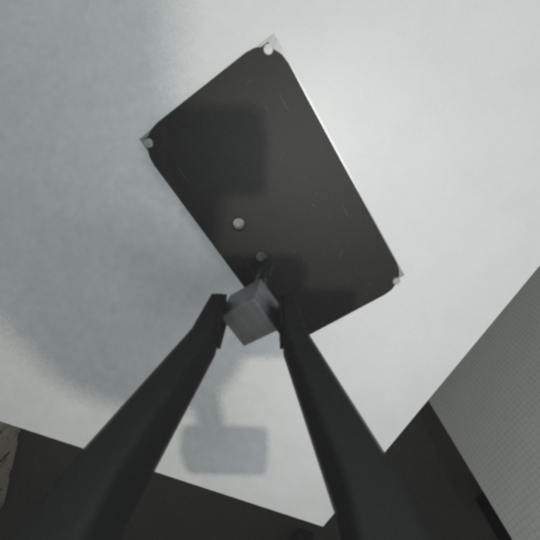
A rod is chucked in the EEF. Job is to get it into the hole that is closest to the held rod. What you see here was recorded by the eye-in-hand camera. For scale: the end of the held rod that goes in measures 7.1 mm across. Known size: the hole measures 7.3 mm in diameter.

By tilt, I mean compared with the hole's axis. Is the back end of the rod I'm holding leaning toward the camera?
No.
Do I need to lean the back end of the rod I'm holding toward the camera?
Yes.
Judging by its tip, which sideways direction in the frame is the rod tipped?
Right
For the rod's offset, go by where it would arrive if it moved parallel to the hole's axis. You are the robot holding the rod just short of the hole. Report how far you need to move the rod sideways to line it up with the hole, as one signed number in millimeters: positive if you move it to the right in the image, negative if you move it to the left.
-4.0 mm
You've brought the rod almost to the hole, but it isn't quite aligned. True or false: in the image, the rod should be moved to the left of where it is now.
True
